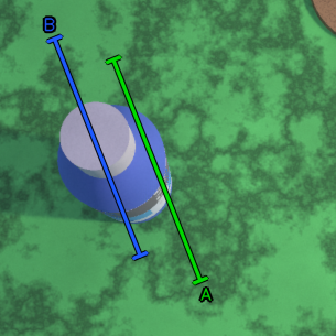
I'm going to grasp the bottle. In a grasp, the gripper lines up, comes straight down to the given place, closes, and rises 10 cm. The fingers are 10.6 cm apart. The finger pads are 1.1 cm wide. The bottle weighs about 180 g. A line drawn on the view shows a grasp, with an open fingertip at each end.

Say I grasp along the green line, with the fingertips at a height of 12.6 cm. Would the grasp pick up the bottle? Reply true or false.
false
